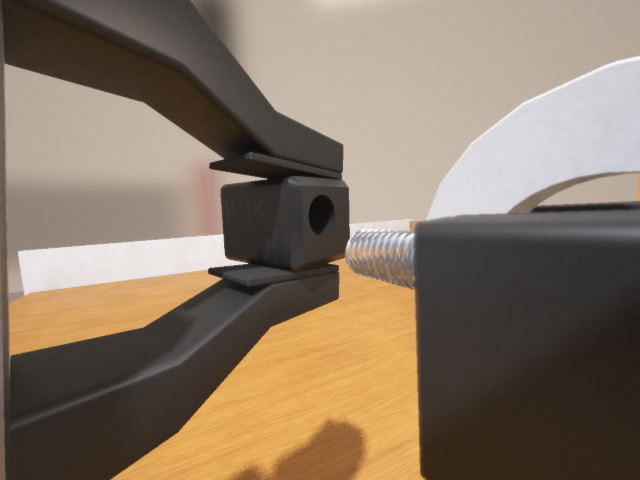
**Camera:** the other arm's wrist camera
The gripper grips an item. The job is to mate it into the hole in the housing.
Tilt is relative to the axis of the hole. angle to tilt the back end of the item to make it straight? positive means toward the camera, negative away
-19.6°
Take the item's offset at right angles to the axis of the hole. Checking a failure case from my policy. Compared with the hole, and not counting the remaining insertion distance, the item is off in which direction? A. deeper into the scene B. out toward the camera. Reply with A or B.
B
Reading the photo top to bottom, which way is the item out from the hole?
Toward the bottom
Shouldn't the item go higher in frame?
Yes
